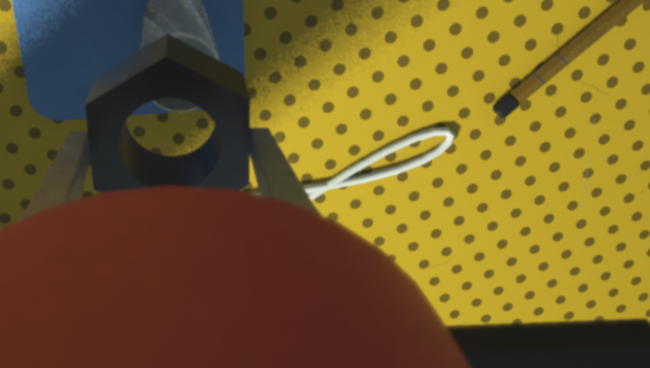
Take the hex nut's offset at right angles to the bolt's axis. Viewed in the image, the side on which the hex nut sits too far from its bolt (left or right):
Left

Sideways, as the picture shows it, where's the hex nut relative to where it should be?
Too far left

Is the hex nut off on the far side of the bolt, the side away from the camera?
Yes

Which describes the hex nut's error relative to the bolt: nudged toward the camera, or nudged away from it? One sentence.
It's nudged away from the camera.

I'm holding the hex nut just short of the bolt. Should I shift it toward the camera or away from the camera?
I should shift it toward the camera.

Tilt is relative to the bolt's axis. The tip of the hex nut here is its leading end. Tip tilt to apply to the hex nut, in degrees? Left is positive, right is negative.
+2°
